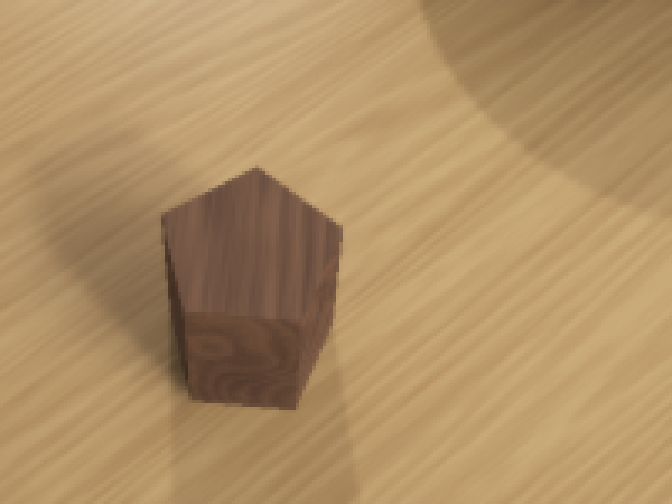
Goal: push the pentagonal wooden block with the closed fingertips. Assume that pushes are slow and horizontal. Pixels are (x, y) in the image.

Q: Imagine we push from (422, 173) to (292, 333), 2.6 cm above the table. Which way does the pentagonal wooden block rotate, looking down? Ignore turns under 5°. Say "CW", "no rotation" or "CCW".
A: CW
